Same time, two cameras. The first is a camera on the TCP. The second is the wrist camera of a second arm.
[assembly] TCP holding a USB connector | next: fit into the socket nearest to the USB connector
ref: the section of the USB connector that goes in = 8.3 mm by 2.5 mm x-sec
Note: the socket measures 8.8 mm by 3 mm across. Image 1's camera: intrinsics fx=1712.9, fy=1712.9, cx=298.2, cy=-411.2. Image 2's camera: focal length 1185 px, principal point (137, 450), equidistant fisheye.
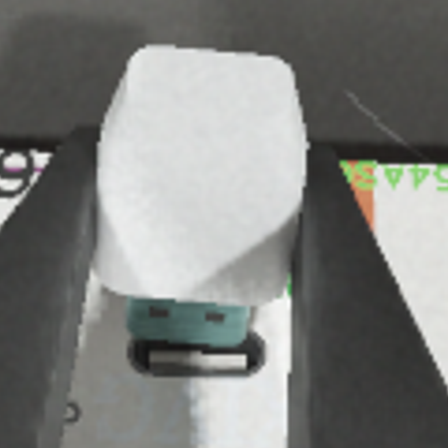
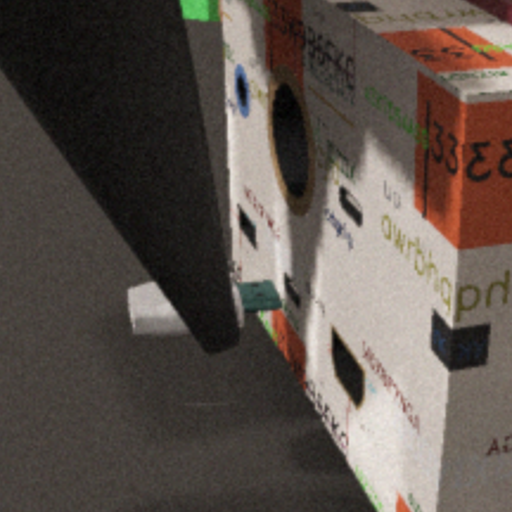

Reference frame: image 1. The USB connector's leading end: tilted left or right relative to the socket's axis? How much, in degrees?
left, 5°
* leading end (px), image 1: (186, 327)
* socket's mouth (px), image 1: (197, 351)
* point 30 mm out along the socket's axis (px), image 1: (183, 52)
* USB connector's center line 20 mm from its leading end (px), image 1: (205, 133)
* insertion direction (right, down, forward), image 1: [-0.01, 0.83, 0.55]
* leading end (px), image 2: (276, 294)
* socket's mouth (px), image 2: (291, 290)
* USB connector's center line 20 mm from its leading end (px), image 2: (159, 307)
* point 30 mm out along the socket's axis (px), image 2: (118, 317)
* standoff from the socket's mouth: 2.9 mm
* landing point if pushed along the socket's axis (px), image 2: (293, 291)
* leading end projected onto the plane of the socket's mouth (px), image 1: (187, 352)

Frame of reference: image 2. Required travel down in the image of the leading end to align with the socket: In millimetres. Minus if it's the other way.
-0.3

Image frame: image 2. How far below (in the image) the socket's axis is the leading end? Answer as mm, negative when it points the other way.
0.3
